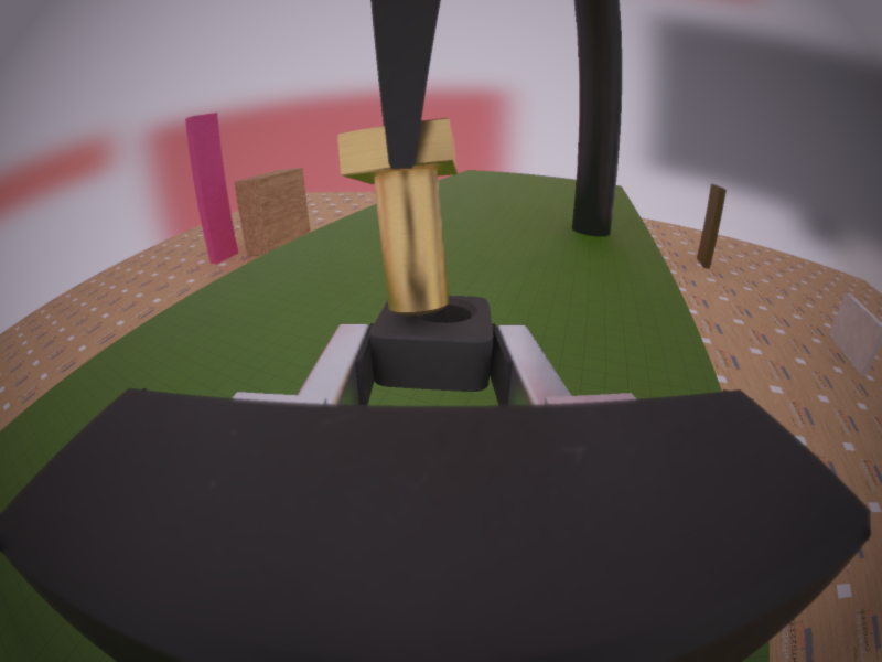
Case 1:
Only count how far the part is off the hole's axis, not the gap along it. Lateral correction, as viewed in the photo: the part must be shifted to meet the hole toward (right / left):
Right
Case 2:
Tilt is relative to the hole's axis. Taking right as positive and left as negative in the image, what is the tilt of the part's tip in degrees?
6°
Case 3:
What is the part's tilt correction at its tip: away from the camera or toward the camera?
The tip needs 9° away from the camera.
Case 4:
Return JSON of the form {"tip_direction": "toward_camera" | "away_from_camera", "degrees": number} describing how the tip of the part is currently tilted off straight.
{"tip_direction": "toward_camera", "degrees": 9}
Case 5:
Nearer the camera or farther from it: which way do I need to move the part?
Farther from it.
